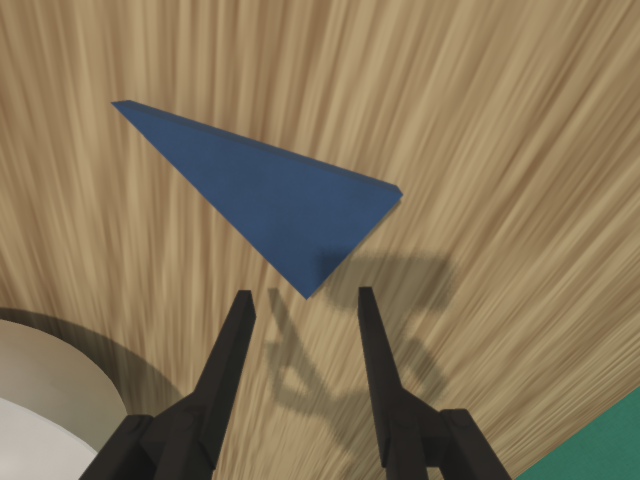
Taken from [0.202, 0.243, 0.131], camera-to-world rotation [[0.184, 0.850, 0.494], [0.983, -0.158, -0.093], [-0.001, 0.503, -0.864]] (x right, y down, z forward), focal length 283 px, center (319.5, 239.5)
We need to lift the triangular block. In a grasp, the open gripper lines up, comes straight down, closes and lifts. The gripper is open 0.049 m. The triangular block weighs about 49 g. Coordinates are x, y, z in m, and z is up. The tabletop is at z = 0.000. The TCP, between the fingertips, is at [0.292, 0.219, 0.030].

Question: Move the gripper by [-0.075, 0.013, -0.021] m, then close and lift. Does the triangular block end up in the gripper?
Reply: No.

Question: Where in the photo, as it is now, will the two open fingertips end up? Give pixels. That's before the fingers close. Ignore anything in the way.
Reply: [238, 124] and [361, 120]

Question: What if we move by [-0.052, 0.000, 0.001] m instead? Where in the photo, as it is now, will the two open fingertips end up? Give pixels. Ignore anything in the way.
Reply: [212, 203] and [341, 198]

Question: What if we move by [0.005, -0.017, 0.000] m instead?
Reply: [223, 317] and [323, 314]

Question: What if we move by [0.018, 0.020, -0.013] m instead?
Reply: [304, 306] and [395, 304]

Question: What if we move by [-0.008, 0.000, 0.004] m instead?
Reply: [246, 297] and [357, 295]

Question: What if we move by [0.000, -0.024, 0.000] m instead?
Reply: [206, 311] and [308, 308]

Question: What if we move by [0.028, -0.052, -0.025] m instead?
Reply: [193, 321] and [273, 319]
